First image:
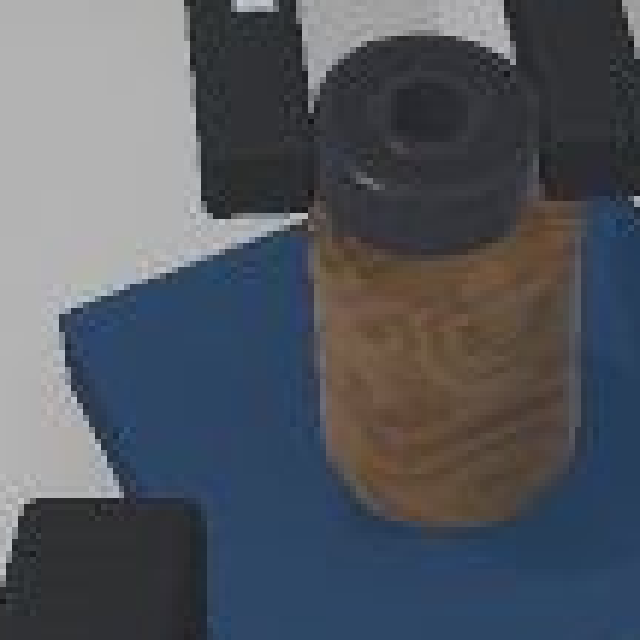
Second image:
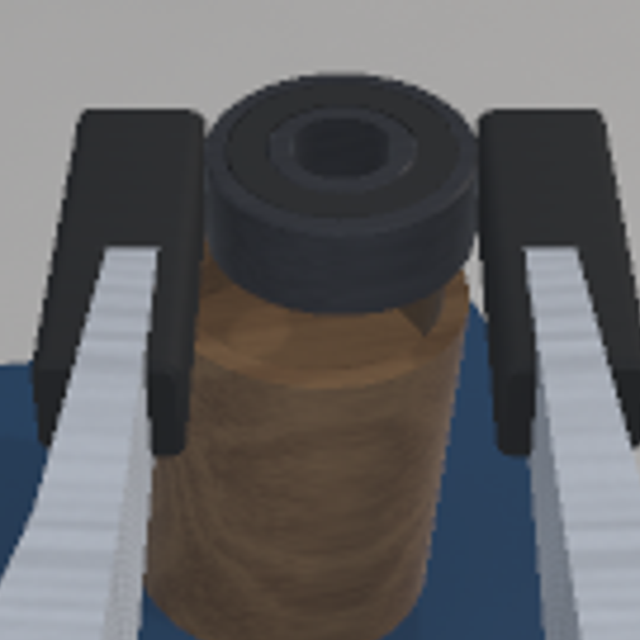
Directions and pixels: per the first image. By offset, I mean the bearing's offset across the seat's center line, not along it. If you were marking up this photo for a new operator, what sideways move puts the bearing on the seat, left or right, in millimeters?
Right, 2.0 mm

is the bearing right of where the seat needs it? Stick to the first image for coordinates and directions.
no

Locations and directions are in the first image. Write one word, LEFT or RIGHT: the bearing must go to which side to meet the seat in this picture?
RIGHT

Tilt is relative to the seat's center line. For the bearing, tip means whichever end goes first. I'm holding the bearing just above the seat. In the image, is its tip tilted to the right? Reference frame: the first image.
No

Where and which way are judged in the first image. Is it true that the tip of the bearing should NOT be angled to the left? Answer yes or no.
yes

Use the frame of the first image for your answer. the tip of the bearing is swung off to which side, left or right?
left
